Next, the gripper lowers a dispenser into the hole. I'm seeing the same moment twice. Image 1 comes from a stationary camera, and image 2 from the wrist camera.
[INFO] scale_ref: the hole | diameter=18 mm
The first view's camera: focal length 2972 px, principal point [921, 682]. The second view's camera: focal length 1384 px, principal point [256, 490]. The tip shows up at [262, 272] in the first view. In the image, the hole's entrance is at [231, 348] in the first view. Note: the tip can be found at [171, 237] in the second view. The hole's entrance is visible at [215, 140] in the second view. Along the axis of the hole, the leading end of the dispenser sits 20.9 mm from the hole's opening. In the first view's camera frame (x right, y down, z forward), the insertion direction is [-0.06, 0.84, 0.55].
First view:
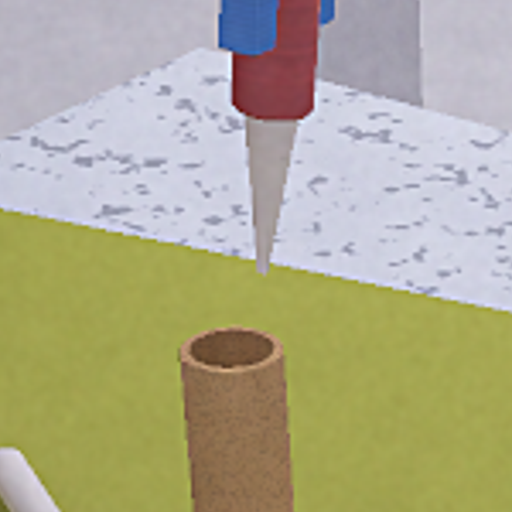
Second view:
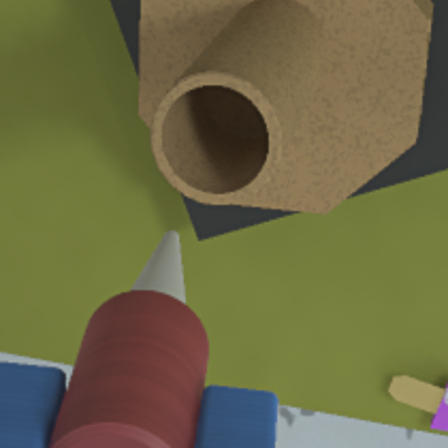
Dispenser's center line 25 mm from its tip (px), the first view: [269, 158]
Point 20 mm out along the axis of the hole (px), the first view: [225, 263]
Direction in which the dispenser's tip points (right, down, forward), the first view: [-0.15, 0.88, 0.46]
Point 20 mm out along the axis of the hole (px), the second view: [191, 175]
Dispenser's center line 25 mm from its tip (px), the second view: [155, 309]
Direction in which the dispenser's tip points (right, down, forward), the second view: [0.04, -0.55, 0.83]
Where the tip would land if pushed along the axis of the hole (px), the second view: [197, 196]
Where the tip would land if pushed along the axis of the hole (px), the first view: [268, 361]
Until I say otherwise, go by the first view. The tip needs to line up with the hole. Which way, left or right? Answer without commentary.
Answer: Left
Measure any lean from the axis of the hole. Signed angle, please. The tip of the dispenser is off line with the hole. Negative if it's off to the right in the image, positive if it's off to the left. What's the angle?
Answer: 7°
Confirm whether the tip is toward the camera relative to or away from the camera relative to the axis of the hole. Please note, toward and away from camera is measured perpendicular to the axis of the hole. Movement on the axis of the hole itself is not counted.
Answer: Toward
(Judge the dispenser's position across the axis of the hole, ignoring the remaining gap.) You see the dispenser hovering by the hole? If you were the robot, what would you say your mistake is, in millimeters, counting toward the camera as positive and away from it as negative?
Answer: +6.6 mm
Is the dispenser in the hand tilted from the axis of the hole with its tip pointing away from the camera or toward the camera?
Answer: Toward
